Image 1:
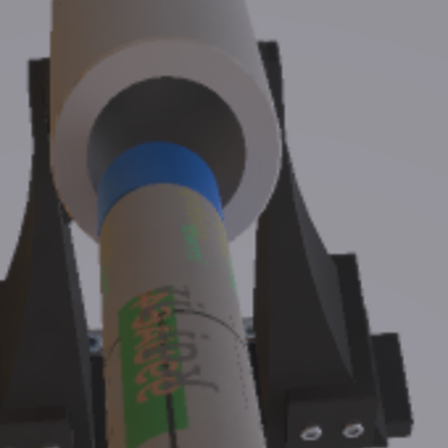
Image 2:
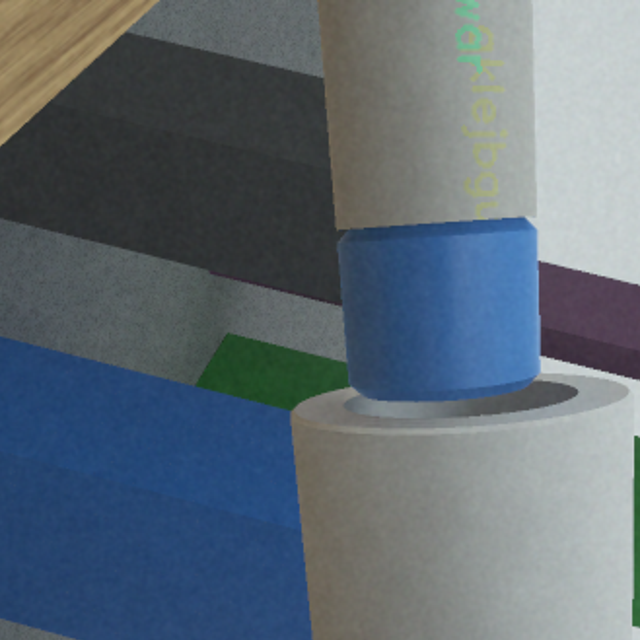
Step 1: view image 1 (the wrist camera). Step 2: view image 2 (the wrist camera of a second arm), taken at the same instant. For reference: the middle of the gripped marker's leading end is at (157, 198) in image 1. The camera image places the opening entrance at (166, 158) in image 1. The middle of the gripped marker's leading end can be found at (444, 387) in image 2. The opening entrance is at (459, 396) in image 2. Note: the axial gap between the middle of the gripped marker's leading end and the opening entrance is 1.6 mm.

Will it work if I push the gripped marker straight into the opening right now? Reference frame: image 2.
Not yet. Shift the gripped marker 4.9 mm away from the camera. Then slide it straight in.
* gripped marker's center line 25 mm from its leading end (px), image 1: (168, 289)
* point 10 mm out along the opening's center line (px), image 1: (170, 191)
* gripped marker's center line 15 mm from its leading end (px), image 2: (435, 202)
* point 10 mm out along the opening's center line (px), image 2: (454, 282)
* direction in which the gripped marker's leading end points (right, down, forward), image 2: [0.07, 0.94, 0.32]
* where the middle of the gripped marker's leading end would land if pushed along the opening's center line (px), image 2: (445, 406)
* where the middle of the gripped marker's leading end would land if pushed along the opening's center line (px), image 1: (156, 193)
